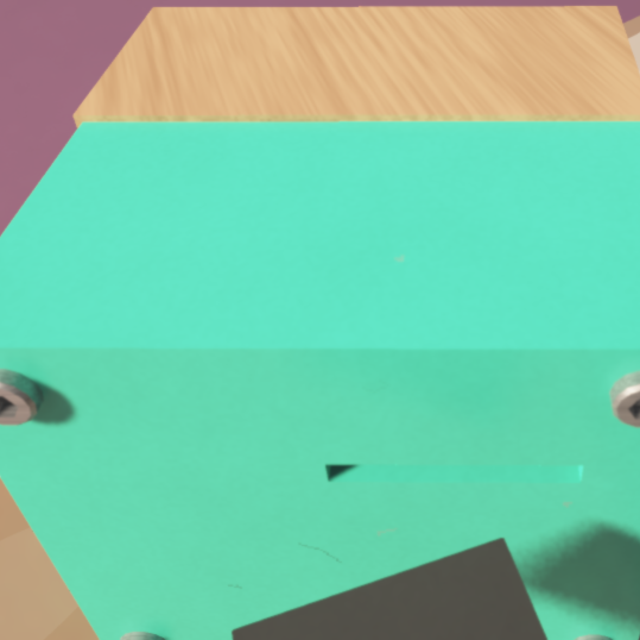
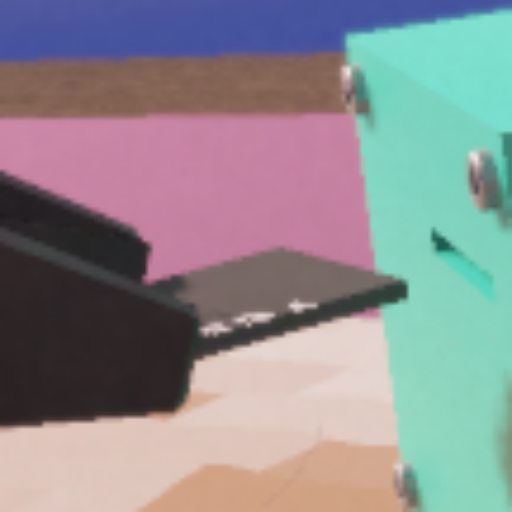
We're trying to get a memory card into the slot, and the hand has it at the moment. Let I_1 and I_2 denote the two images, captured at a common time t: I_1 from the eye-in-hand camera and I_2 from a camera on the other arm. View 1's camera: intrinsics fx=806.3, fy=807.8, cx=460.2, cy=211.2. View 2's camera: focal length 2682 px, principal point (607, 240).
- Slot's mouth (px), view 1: (453, 473)
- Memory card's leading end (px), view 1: (374, 586)
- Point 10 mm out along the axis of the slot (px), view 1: (452, 573)
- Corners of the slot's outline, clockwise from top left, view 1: (324, 464), (583, 465), (580, 482), (328, 481)
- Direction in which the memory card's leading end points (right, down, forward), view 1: [-0.34, -0.57, 0.75]
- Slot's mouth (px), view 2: (461, 264)
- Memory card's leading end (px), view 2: (343, 271)
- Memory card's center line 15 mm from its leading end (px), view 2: (218, 306)
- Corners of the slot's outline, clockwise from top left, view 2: (430, 226), (492, 277), (495, 305), (433, 252)
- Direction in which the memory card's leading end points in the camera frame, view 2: [0.78, -0.23, 0.58]
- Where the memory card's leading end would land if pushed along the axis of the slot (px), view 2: (445, 253)
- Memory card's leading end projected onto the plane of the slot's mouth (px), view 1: (384, 475)
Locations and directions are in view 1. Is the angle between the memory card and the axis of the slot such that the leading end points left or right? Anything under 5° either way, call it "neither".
Left
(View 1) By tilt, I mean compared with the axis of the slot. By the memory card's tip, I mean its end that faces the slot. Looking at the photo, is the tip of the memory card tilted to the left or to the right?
To the left.
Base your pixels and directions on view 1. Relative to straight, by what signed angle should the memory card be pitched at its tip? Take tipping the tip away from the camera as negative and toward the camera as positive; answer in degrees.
+2°
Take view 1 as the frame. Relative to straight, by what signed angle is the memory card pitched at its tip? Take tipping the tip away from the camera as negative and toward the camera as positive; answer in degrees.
-2°
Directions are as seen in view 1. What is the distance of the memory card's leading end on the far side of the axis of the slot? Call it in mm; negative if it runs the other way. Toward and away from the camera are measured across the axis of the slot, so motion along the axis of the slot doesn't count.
0.8
